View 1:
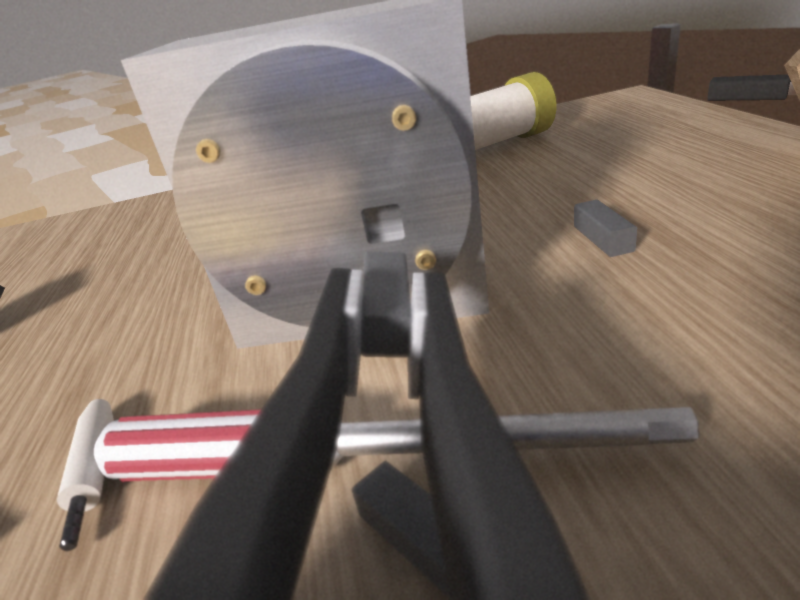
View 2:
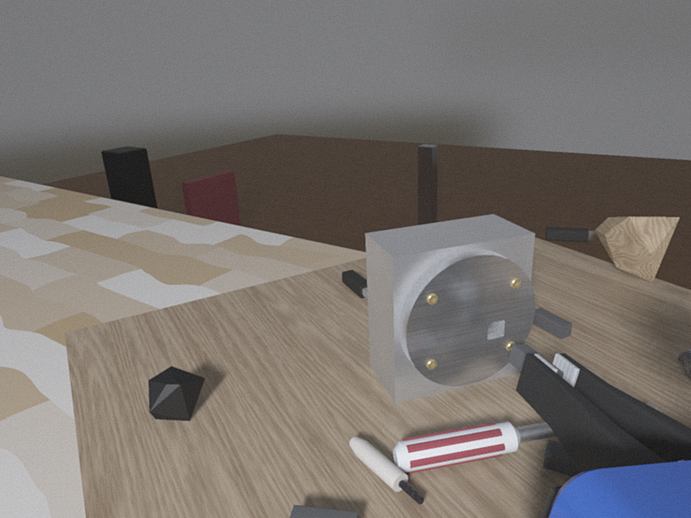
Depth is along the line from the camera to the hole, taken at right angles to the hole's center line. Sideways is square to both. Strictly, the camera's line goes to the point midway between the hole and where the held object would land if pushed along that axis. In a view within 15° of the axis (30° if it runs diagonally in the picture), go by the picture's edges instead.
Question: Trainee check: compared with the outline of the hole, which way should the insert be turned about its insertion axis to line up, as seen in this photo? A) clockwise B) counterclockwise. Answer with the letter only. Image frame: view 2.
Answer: B
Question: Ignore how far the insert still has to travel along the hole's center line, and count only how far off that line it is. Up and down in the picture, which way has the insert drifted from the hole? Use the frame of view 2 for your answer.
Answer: Down
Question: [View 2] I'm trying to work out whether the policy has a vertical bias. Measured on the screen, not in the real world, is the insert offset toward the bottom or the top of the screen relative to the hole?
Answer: Bottom
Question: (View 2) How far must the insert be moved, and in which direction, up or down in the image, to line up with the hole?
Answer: 2.1 mm up
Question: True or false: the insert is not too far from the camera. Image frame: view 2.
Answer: False
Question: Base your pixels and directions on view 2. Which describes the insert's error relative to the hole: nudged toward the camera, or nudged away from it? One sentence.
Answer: It's nudged away from the camera.
